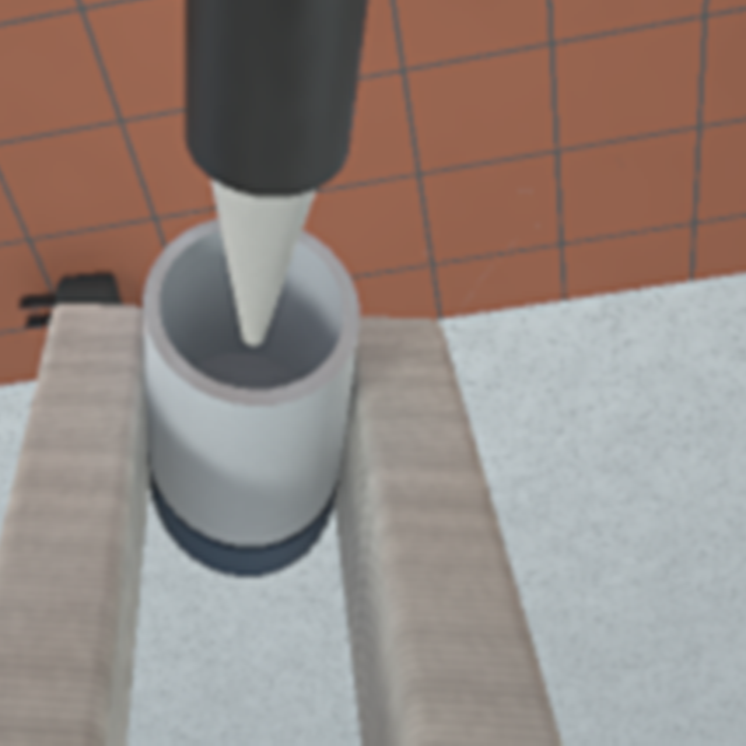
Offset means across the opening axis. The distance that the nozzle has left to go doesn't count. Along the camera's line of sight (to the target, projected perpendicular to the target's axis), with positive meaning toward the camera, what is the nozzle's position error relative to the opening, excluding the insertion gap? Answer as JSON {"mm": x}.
{"mm": 9.3}

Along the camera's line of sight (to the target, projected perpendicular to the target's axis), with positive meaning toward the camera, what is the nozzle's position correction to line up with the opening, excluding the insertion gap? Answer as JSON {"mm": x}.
{"mm": -9.3}
